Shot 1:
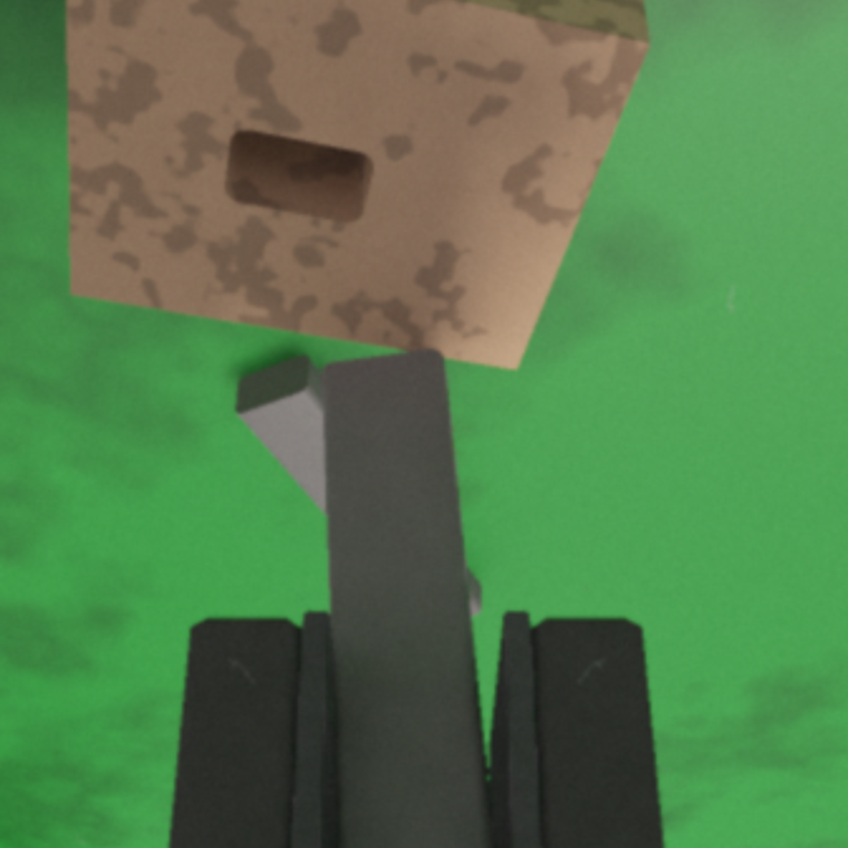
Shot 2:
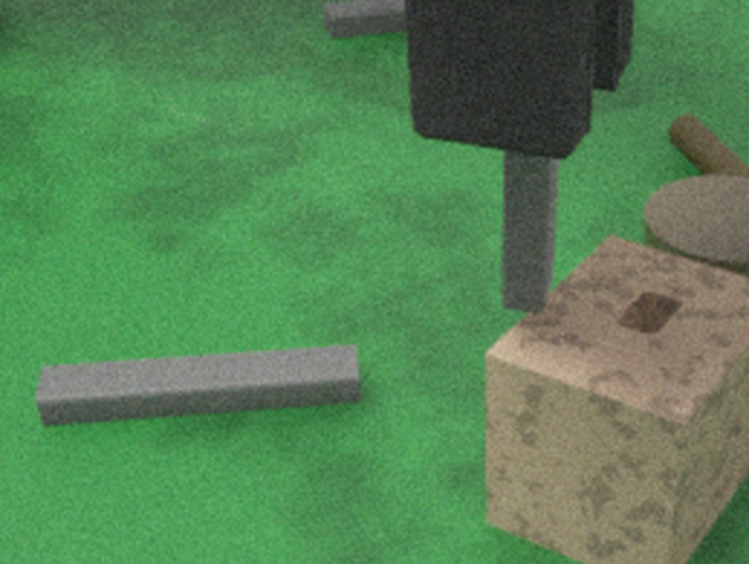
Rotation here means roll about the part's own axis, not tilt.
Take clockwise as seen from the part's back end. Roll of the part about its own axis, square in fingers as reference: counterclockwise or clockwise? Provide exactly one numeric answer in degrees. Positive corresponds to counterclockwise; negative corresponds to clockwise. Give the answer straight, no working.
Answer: +7.0
